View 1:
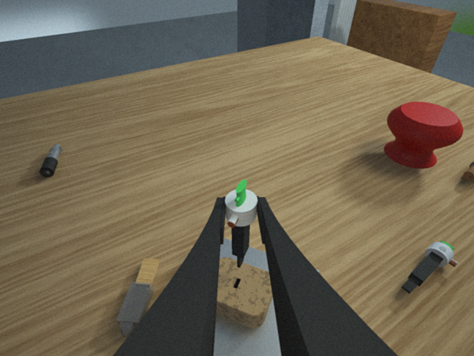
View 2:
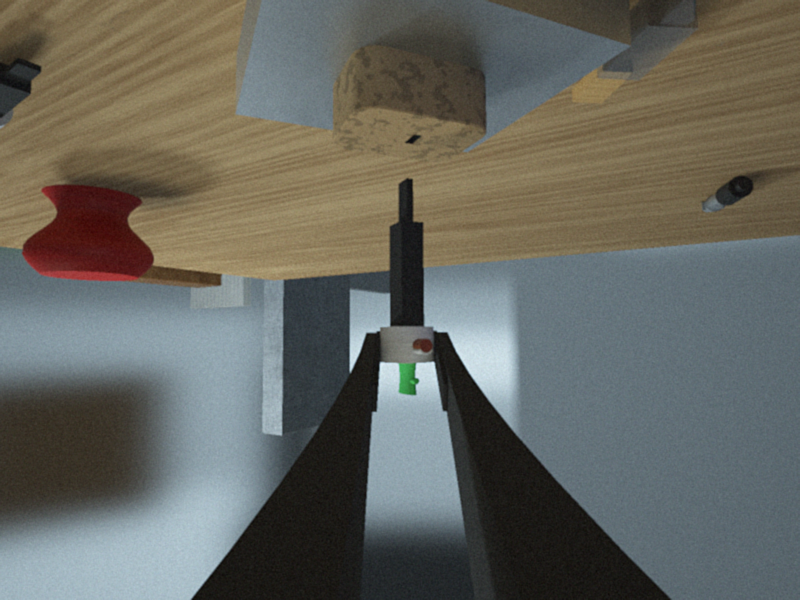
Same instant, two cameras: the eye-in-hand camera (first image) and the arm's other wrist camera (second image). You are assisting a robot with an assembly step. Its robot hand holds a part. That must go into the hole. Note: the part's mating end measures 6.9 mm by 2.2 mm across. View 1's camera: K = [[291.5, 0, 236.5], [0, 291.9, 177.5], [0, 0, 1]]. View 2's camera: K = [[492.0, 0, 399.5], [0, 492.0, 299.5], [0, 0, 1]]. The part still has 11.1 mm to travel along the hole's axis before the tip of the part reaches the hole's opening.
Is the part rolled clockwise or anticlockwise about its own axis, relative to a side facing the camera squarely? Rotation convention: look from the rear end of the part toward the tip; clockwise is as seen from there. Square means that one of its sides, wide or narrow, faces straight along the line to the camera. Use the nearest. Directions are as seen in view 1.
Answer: Clockwise

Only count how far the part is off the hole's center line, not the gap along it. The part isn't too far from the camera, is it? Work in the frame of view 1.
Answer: Yes, it is.

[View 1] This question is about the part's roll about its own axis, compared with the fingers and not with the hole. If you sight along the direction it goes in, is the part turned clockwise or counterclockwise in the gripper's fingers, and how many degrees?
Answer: Clockwise, 23 degrees

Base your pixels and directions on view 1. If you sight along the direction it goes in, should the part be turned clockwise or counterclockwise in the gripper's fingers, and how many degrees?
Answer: Counterclockwise, 23 degrees
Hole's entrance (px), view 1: [237, 283]
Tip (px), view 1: [240, 263]
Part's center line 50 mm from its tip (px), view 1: [241, 212]
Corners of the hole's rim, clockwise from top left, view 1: [237, 277], [241, 279], [236, 288], [232, 287]
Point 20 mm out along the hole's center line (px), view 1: [237, 266]
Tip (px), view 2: [405, 181]
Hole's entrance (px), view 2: [413, 139]
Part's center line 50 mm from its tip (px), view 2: [406, 332]
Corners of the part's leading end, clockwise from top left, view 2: [398, 183], [406, 177], [413, 178], [404, 184]
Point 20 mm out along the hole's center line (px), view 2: [413, 201]
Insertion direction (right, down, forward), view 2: [-0.01, -1.00, 0.07]
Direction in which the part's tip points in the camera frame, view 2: [-0.01, -1.00, 0.07]
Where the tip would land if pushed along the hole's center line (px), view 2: [405, 148]
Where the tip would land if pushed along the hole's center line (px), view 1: [240, 272]

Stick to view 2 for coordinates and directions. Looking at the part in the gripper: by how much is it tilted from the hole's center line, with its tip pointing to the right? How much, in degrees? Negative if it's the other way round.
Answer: 0
